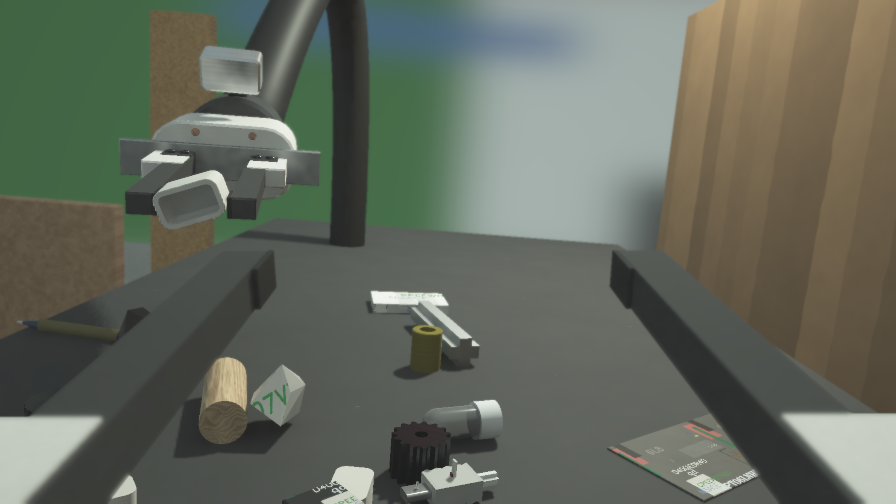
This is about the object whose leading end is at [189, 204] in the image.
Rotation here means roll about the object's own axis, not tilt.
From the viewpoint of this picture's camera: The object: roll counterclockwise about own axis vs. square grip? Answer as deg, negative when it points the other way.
20
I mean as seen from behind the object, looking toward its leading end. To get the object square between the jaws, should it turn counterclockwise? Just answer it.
Yes
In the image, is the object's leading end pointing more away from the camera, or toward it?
Toward
